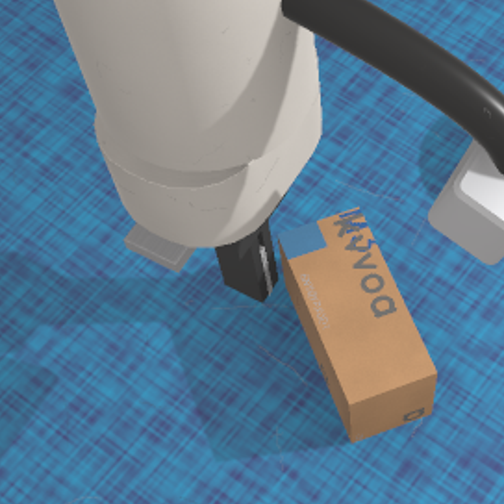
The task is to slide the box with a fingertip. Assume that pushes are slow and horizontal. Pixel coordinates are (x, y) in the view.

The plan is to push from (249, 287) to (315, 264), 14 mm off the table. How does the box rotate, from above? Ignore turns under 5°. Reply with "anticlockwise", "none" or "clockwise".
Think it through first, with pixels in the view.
In the view, it goes mostly right.
The center of mass is at (355, 325). Projected to the push's height, it's at (355, 332).
The push's line passes above the center of mass.
Pushing right, above the center of mass, turns it clockwise.
Answer: clockwise
